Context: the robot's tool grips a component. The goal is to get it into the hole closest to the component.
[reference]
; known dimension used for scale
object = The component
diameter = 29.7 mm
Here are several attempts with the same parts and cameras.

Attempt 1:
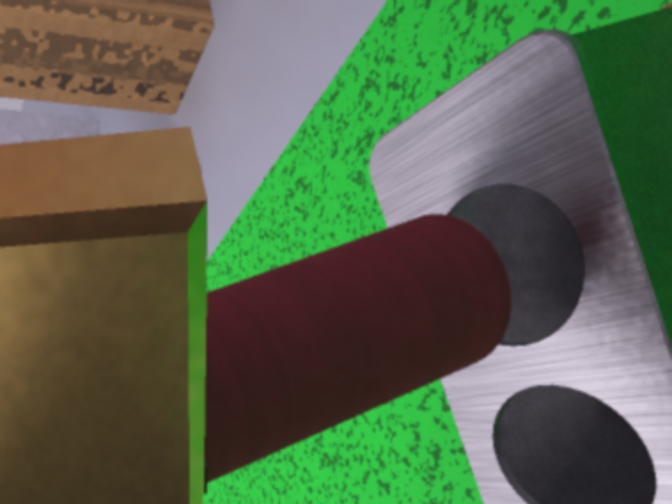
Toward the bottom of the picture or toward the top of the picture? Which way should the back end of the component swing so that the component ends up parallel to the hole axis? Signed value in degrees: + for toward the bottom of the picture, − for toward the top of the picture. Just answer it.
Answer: 0.0
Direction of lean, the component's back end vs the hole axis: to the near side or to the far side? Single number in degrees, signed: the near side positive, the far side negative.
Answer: 0.0
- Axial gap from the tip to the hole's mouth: 16 mm

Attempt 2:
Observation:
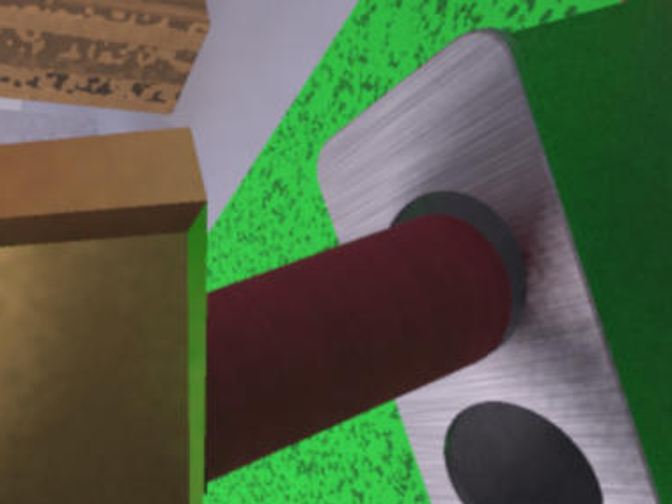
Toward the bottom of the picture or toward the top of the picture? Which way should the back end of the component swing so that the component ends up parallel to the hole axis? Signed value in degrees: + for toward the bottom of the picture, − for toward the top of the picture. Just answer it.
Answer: 0.0
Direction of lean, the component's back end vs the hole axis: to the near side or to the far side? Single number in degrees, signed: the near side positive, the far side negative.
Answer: 0.0
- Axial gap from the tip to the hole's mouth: 0 mm

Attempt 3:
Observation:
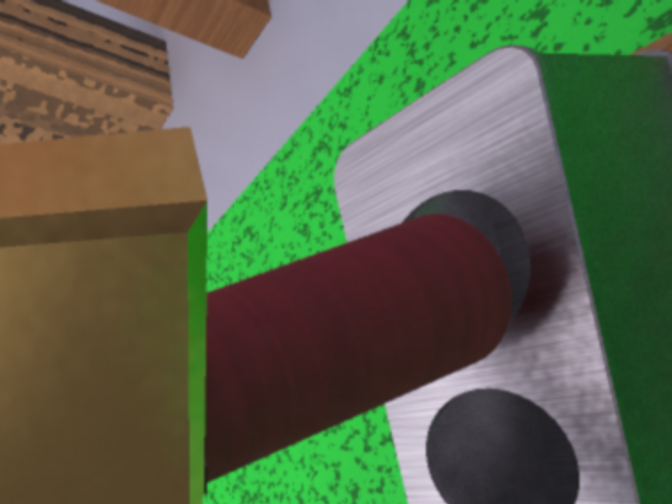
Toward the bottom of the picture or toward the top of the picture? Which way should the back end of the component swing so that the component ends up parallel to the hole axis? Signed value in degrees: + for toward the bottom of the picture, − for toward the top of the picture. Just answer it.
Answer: -8.8
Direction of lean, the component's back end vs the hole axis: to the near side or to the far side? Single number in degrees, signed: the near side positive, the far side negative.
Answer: -7.3
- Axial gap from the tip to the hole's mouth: 12 mm

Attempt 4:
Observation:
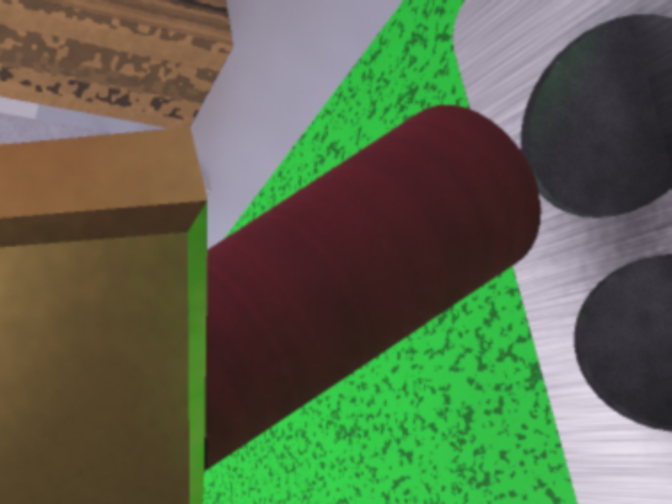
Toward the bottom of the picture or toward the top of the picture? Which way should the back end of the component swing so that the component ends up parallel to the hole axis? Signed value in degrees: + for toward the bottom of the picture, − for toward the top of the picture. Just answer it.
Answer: -19.1
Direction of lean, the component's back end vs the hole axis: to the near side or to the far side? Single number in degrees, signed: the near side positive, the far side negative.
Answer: -9.1
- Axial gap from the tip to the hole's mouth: 32 mm

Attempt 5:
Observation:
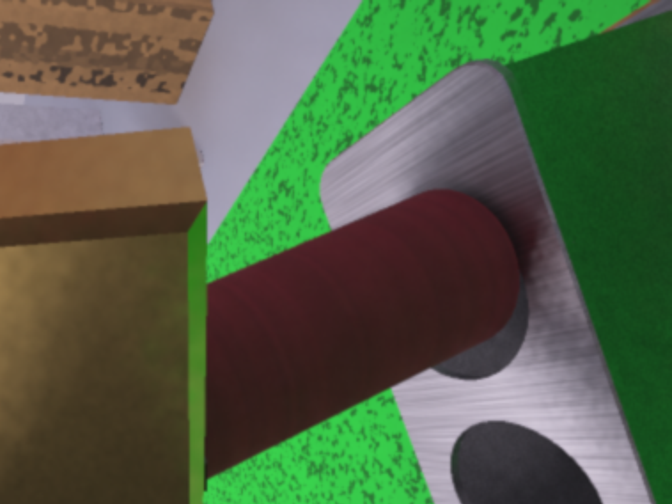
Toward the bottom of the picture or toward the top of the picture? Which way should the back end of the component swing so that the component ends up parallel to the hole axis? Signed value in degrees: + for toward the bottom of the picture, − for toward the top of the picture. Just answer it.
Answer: -1.6
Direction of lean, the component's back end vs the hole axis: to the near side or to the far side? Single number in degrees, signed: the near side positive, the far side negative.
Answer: -1.6
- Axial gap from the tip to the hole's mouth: 1 mm

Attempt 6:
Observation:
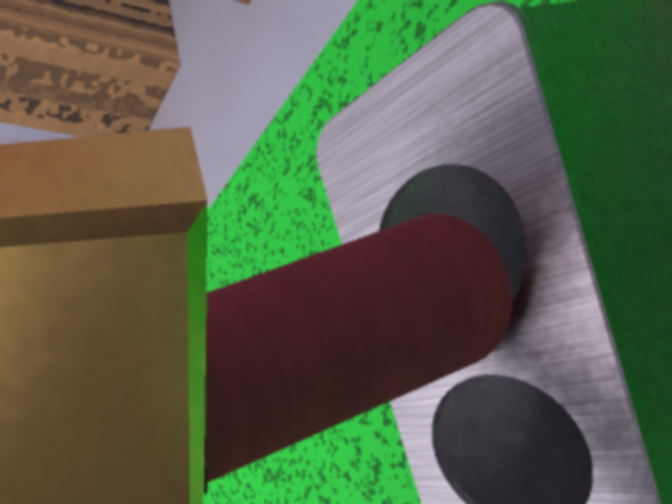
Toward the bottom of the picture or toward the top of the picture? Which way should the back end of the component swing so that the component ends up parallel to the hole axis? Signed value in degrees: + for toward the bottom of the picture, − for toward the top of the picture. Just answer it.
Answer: -3.1
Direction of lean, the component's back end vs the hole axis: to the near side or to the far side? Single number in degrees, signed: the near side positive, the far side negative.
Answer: -4.6
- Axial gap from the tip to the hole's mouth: 4 mm

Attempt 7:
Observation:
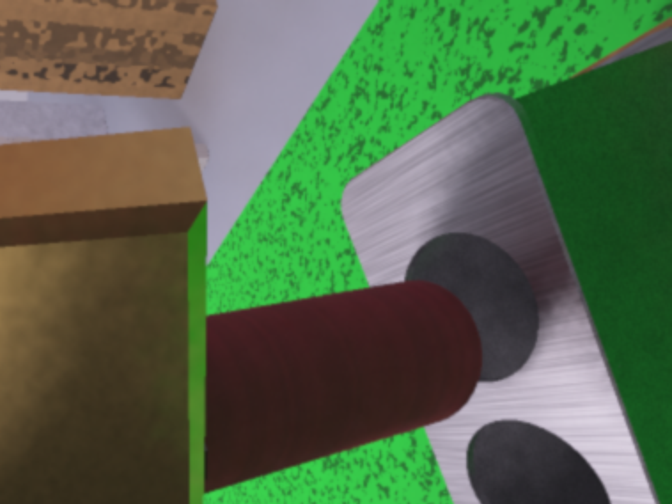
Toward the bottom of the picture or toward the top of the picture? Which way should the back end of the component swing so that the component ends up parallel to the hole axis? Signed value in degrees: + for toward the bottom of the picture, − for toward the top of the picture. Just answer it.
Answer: 8.6
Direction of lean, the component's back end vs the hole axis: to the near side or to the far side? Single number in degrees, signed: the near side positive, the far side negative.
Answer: 11.4
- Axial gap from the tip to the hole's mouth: 13 mm

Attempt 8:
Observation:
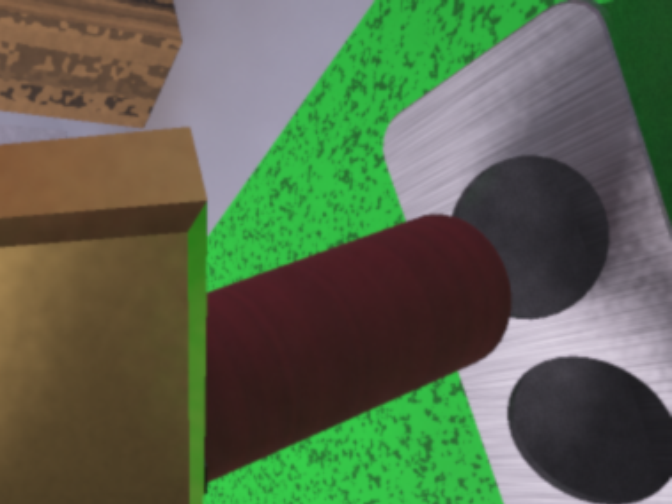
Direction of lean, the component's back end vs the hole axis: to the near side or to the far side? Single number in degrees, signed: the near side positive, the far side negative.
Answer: -3.2
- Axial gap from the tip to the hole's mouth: 22 mm
